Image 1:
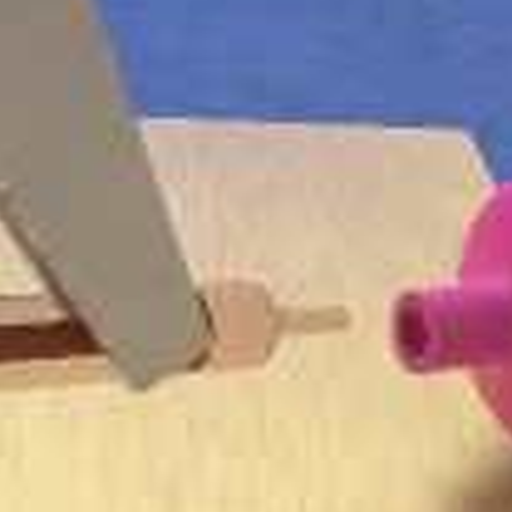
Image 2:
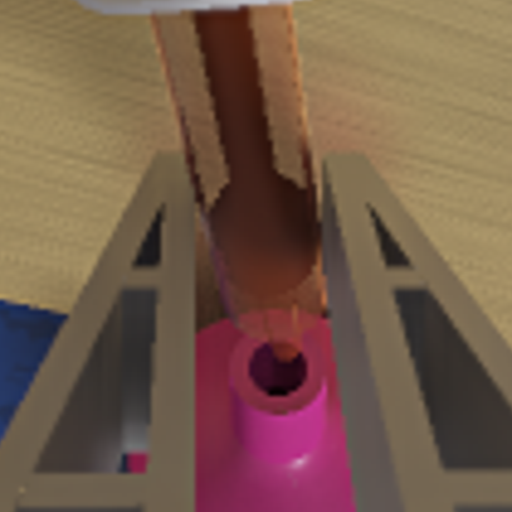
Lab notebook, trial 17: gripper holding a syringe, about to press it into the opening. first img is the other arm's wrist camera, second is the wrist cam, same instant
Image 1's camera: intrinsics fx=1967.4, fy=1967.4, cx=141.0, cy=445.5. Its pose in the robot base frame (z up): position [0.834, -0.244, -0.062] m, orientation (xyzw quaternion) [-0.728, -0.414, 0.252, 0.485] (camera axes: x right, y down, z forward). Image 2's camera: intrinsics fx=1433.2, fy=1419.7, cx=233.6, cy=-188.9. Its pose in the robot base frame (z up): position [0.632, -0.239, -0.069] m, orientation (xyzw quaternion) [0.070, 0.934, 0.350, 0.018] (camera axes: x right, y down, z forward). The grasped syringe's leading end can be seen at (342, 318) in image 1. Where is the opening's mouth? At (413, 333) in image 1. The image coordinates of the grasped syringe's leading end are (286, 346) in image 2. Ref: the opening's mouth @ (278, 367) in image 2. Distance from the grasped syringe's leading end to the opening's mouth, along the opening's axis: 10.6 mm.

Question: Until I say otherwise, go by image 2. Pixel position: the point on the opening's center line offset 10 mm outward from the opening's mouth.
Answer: (278, 323)
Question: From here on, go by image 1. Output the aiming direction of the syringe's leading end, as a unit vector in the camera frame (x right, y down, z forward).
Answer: [0.86, -0.09, 0.50]
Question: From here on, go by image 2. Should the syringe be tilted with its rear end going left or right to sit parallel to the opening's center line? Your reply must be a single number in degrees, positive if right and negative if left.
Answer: 5
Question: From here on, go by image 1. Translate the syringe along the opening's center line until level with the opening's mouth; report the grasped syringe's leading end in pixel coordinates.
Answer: (412, 309)
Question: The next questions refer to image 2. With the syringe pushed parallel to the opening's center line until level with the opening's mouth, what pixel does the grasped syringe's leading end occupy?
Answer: (286, 393)
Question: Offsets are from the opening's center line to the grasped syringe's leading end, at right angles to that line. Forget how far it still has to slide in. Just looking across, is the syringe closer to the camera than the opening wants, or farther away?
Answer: closer
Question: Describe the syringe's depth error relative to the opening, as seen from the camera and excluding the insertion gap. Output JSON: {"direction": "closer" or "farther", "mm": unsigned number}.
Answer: {"direction": "closer", "mm": 3.0}
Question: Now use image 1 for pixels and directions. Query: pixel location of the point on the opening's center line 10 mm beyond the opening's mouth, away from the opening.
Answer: (347, 342)
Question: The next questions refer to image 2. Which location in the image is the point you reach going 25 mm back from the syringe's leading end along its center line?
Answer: (265, 238)
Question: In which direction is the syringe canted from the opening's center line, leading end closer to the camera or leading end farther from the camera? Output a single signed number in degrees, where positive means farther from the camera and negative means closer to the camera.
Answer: 5
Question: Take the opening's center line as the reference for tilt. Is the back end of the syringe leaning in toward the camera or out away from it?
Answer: toward
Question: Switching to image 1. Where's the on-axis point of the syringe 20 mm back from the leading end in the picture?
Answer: (212, 328)
